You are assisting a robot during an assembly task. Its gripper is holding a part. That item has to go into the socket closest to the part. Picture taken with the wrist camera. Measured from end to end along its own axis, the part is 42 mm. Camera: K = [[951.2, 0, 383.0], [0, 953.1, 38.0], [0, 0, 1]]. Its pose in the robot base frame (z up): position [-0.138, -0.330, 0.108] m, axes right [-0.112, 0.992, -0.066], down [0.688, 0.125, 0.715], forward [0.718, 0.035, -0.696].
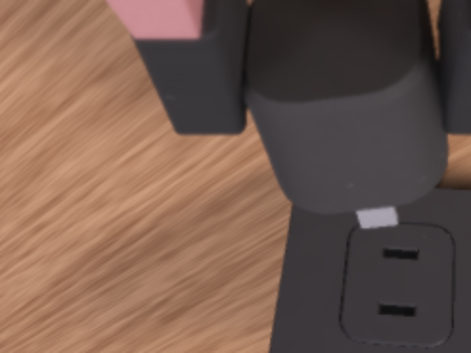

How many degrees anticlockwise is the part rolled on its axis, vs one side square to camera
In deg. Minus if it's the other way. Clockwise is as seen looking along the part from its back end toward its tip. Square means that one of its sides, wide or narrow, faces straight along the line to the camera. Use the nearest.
-11
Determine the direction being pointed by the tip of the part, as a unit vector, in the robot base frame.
[0.96, 0.27, 0.00]
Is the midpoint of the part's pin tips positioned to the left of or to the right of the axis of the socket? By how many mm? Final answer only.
4.6 mm left
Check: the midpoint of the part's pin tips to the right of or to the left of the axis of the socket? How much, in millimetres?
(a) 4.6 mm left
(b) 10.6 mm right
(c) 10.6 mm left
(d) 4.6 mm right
a
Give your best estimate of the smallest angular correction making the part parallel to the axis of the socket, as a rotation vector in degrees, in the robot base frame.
[0, 0, -11]
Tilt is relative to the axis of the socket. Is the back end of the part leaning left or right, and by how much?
Left, 11°
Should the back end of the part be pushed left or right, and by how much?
Right, 11°
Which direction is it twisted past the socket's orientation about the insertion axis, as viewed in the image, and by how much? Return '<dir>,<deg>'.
counterclockwise,5
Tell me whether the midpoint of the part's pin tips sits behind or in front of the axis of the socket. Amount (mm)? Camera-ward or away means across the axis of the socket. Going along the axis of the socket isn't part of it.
1.1 mm in front
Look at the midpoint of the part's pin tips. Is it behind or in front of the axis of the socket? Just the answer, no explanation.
In front
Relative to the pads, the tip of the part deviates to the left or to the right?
Right
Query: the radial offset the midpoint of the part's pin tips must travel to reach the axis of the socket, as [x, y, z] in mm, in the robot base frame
[-0.4, 4.6, -1.2]
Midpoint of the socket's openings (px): (398, 280)
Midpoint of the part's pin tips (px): (379, 193)
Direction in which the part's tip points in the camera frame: [0.16, 0.69, 0.70]
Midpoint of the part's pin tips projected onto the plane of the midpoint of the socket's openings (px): (375, 283)
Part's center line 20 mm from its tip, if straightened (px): (382, 122)
